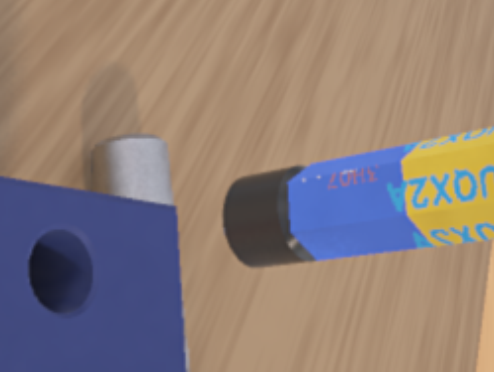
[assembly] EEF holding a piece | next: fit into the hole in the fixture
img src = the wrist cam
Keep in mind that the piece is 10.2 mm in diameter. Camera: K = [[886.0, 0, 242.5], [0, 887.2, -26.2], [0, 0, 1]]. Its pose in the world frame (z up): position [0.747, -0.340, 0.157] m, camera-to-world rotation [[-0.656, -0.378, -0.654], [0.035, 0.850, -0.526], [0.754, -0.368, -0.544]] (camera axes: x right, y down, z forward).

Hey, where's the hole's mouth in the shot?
(64, 269)
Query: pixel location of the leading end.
(245, 222)
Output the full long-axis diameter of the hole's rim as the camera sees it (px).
85
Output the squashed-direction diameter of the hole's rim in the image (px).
64
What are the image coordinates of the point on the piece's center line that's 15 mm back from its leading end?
(356, 204)
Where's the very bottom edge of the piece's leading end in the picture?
(253, 259)
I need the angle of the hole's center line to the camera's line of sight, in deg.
40
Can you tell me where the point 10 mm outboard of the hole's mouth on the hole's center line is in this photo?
(115, 255)
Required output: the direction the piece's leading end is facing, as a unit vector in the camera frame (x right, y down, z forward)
[-0.76, 0.29, 0.58]
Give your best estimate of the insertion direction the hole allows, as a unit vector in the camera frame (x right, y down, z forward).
[-0.75, 0.37, 0.54]
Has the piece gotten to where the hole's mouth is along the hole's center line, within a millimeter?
no
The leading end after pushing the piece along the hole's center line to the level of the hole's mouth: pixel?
(68, 272)
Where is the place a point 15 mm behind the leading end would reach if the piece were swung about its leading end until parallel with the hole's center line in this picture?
(354, 191)
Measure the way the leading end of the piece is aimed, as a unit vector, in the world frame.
[0.01, -0.09, -1.00]
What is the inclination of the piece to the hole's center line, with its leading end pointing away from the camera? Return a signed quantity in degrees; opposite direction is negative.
1
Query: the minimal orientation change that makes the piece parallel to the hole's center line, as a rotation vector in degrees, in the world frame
[5, 1, 0]
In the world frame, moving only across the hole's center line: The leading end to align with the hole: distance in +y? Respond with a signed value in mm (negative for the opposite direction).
-0.3
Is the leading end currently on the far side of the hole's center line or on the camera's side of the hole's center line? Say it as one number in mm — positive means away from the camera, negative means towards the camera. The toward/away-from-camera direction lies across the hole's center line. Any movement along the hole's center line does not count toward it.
0.5
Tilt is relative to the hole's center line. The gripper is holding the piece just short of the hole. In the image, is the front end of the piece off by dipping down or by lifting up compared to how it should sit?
up
